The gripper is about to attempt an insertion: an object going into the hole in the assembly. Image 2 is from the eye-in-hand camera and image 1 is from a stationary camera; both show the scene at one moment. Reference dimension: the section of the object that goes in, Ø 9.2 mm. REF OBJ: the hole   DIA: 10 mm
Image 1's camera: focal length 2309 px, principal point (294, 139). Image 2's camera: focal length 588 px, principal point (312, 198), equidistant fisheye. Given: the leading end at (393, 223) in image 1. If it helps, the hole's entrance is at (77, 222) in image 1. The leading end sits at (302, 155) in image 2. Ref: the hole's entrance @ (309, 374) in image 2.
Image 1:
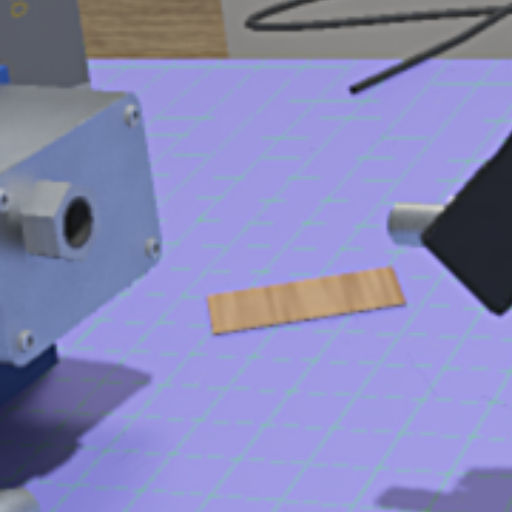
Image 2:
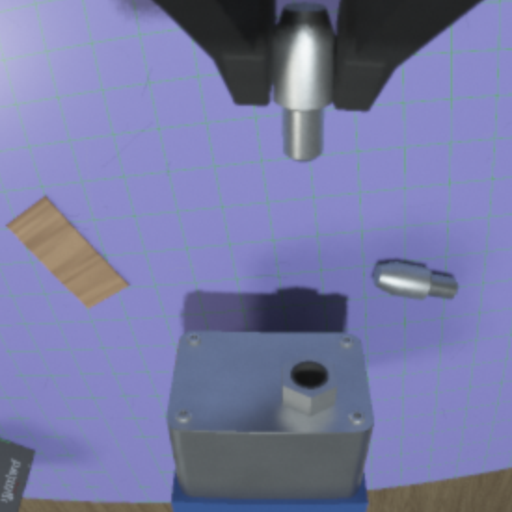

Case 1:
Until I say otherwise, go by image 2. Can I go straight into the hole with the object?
No. Swing the object's tail end 2° to the right, pivoting on its leading end. Shift the object 6 mm to the right and 5 mm further from the camera. Then guide it straight in.

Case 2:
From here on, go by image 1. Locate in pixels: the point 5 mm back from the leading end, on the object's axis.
(415, 224)

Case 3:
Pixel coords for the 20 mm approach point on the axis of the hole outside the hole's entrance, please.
(153, 230)

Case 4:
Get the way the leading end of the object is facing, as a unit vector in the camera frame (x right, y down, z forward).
[-0.88, -0.03, 0.47]

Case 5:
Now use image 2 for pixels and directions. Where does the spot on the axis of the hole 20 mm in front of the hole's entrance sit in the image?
(313, 328)

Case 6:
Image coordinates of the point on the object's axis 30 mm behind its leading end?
(304, 26)

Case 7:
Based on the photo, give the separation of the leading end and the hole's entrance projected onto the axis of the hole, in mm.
76 mm

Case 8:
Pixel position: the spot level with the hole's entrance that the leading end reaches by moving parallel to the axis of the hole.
(290, 384)

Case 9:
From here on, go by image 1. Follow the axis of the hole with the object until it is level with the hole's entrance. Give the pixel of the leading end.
(89, 195)
